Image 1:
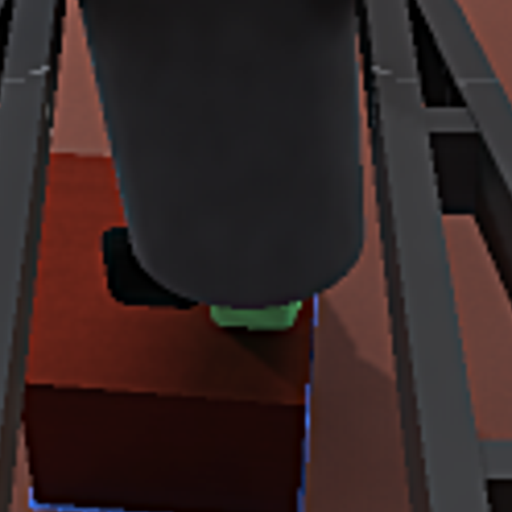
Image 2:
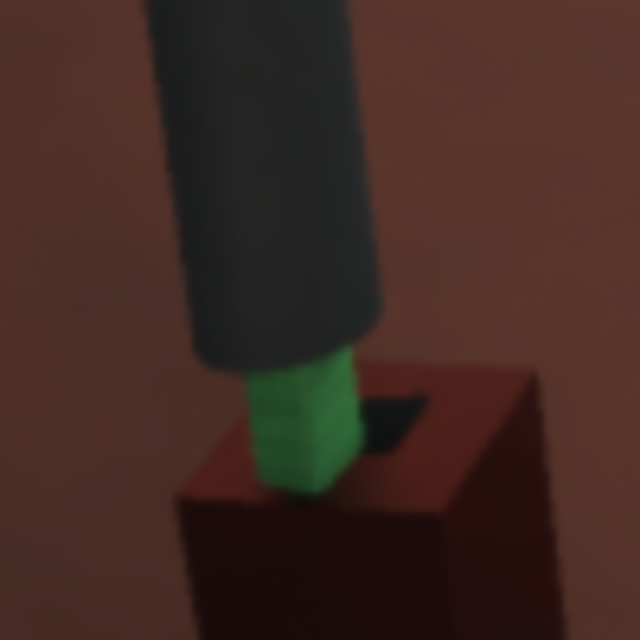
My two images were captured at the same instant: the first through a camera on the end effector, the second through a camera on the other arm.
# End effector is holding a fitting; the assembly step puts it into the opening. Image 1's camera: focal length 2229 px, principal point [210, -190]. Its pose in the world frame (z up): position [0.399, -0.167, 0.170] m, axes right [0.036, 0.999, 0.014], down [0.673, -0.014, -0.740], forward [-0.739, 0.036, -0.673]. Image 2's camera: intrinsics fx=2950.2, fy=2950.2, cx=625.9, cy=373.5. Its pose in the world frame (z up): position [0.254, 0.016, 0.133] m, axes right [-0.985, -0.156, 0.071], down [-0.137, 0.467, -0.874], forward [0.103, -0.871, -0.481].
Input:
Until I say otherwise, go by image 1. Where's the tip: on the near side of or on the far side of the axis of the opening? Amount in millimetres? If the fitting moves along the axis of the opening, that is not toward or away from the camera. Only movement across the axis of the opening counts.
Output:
2.6 mm to the near side
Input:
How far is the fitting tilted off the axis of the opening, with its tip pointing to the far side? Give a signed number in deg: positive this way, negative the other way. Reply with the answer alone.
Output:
0
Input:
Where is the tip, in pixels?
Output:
[255, 295]
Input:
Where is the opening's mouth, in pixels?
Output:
[158, 268]
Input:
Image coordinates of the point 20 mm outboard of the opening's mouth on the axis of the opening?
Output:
[153, 138]
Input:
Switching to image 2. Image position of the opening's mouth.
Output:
[371, 423]
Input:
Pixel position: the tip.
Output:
[307, 467]
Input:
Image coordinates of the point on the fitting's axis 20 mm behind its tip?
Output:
[272, 198]
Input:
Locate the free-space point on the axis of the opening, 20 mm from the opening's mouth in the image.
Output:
[336, 168]
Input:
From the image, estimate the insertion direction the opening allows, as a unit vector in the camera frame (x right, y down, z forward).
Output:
[0.08, 0.89, 0.44]
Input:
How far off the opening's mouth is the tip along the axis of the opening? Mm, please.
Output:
0.4 mm
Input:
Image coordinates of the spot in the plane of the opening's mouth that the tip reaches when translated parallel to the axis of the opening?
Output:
[308, 472]
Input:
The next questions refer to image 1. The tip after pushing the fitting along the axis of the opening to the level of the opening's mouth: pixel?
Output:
[255, 298]
